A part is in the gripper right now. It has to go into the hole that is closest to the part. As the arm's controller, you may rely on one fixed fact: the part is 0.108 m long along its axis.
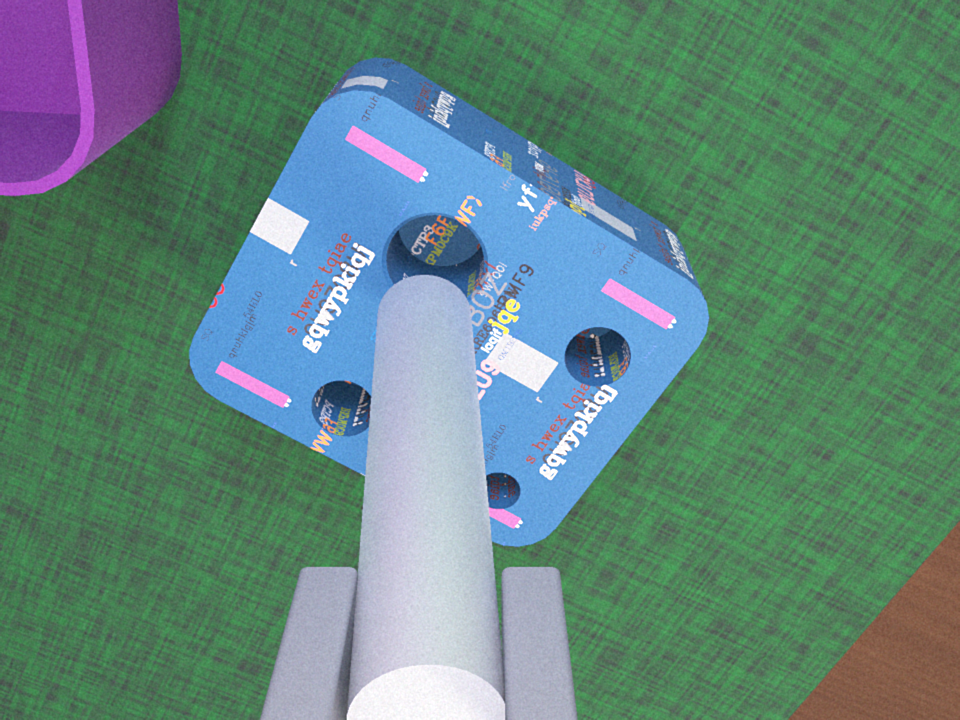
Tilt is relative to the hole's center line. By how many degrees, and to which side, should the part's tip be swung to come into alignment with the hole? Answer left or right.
5.1 degrees, right
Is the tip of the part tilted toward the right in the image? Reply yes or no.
no
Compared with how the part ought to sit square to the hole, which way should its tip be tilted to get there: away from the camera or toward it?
Away from the camera
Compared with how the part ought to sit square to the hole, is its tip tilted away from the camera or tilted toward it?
Toward it
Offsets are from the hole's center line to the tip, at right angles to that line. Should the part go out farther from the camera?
No
